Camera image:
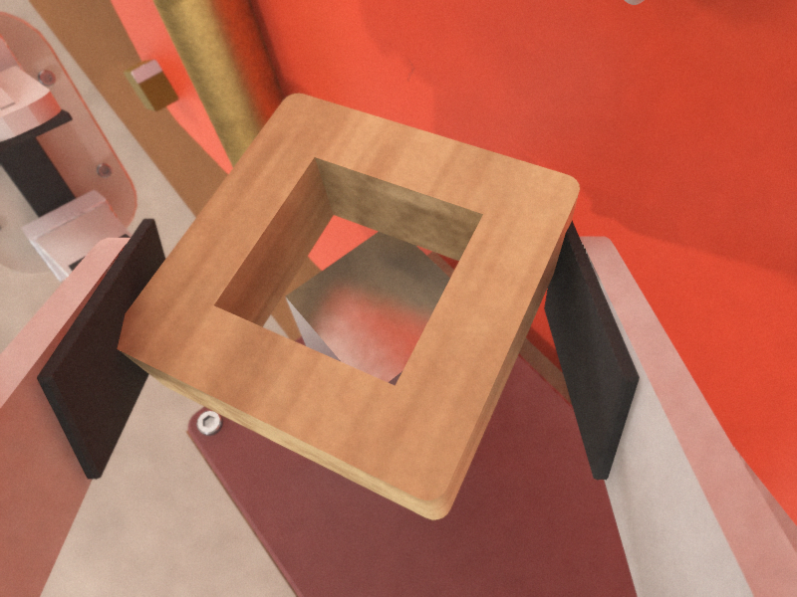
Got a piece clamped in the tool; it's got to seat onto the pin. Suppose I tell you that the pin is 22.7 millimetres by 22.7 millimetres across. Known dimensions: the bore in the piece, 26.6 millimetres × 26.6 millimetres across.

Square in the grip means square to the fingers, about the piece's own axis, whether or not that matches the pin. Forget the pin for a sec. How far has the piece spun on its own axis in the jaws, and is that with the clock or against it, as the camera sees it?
26.2 degrees with the clock

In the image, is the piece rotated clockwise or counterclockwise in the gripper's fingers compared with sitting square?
clockwise

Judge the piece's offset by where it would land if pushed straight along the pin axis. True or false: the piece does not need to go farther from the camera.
False

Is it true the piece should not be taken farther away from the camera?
No

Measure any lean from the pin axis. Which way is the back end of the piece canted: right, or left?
It's canted left.

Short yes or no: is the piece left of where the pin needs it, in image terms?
Yes

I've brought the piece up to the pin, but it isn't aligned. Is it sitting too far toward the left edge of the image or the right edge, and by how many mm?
The left edge, 2.6 mm

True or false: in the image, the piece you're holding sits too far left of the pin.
True

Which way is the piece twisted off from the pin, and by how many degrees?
Counterclockwise, 23.9°

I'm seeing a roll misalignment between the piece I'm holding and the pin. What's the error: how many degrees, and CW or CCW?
23.9° CCW

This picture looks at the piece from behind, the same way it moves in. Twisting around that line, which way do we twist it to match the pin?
Clockwise.
